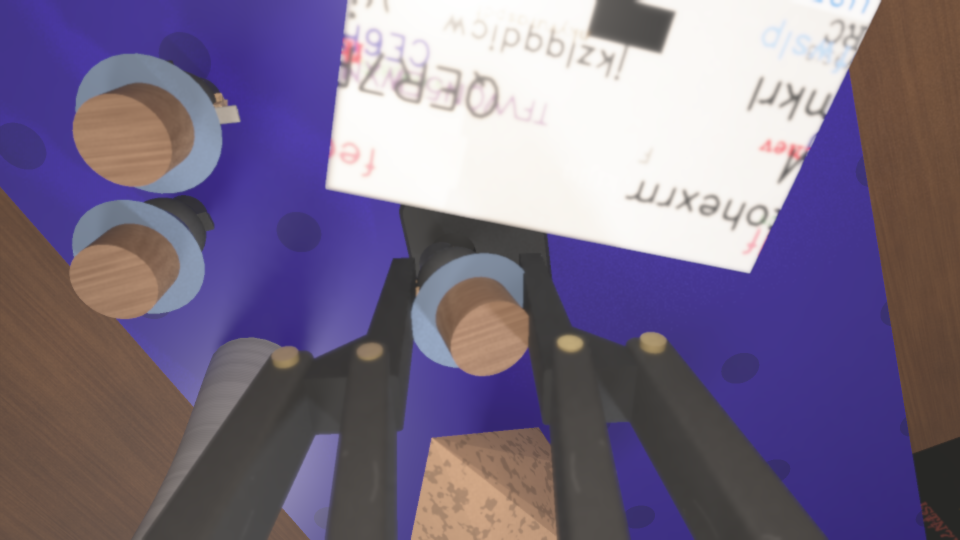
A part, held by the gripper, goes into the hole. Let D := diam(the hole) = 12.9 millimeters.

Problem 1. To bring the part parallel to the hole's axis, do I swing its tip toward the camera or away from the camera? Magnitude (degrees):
toward, 1°

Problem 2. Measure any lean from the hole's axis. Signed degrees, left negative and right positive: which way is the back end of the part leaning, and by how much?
+18°

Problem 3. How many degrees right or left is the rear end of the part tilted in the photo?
18° right.

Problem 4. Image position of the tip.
(438, 260)

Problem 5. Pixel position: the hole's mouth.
(453, 254)

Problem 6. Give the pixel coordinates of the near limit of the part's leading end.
(438, 242)

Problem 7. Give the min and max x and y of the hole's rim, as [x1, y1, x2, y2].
[430, 233, 476, 274]

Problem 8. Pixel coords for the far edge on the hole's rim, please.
(452, 274)

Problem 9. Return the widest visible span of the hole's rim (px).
46 px

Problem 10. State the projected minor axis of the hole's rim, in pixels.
41 px

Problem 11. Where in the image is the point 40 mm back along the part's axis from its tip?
(489, 335)

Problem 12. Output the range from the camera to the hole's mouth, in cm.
16.9 cm

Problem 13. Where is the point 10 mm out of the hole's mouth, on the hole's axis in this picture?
(452, 270)

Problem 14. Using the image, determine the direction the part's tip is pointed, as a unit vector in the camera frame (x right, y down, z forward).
[-0.33, -0.42, 0.84]

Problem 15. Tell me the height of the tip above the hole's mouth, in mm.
3.3 mm

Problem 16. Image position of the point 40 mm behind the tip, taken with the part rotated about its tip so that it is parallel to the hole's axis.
(433, 341)

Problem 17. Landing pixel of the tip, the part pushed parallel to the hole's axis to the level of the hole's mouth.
(438, 255)
